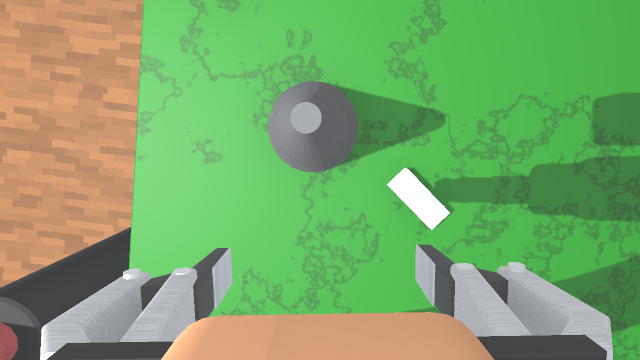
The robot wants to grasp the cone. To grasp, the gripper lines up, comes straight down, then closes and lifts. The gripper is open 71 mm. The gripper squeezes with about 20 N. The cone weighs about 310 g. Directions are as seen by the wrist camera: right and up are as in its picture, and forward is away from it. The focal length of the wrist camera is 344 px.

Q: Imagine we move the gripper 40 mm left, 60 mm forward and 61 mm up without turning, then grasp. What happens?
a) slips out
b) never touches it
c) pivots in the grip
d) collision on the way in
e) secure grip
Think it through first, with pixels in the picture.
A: Open fingertips: (187, 129) and (313, 127)
Their height above the table: 129 mm
Way in: a finger hits the cone at (312, 112).
Answer: d

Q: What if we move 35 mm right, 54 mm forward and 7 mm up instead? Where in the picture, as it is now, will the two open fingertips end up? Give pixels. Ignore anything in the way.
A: (321, 227) and (452, 225)

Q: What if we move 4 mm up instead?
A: (231, 254) and (415, 250)
